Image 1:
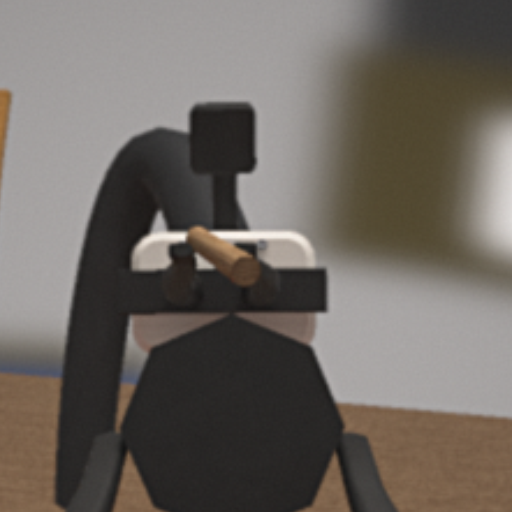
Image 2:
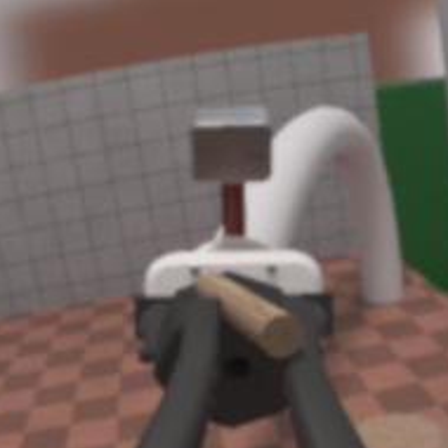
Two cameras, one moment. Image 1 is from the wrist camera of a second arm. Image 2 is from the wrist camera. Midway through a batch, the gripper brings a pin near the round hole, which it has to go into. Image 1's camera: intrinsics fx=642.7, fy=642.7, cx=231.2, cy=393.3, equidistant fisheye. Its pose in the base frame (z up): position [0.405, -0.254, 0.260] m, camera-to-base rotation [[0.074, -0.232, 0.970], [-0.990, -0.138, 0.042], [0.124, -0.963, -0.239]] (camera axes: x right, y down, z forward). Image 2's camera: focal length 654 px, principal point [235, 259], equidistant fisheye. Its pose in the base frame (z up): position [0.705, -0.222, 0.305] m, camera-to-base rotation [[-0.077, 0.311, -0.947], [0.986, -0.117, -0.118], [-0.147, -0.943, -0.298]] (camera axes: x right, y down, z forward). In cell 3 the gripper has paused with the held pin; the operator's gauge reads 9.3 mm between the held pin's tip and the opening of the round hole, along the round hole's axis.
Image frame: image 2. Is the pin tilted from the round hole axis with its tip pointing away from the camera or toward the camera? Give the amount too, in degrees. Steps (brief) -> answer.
Tip at [211, 287]
30 mm back along its center line: [249, 313]
If it were straight, that would be at [209, 367]
The difference has a component of 43.7 px toward the camera
At about 4.05 px/mm, that's 43.7 / 4.05 = 10.8 mm
Its tail end leans asin(10.8 / 30) = 21° that way, so its tip points away from the camera
Answer: away, 21 deg
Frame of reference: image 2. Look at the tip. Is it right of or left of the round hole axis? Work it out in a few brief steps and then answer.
Tip at [211, 287], round hole at [238, 367]
Gap along the axis ≈ 9.3 mm
Pushed straight in, it lands at [211, 268]
Its miss has a component of 25.9 px left
Scale that way ≈ 3.8 px/mm
Offset = 25.9 / 3.8 = 6.8 mm
Answer: left
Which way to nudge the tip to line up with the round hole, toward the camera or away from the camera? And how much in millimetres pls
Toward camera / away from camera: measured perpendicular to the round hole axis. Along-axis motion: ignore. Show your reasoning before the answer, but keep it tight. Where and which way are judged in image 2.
Tip at [211, 287], round hole at [238, 367]
Gap along the axis ≈ 9.3 mm
Pushed straight in, it lands at [211, 268]
Its miss has a component of 99.8 px toward the camera
Scale that way ≈ 3.11 px/mm
Offset = 99.8 / 3.11 = 32.1 mm
Answer: away, 32.1 mm
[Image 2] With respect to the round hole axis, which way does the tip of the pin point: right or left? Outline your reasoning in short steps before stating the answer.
Tip at [211, 287]
30 mm back along its center line: [249, 313]
If it were straight, that would be at [209, 367]
The difference has a component of 40.8 px right
At about 5.08 px/mm, that's 40.8 / 5.08 = 8.0 mm
Its tail end leans asin(8.0 / 30) = 15° that way, so its tip points left
Answer: left
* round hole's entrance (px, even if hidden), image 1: [220, 407]
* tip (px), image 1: [245, 270]
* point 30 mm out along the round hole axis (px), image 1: [221, 401]
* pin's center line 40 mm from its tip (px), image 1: [204, 243]
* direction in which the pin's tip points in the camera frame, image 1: [0.29, 0.38, -0.88]
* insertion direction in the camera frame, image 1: [0.02, 0.03, -1.00]
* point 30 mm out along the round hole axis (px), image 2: [240, 445]
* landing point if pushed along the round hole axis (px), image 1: [247, 264]
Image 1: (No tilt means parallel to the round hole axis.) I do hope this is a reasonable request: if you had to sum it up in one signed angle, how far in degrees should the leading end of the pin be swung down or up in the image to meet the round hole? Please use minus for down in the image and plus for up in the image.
+21°
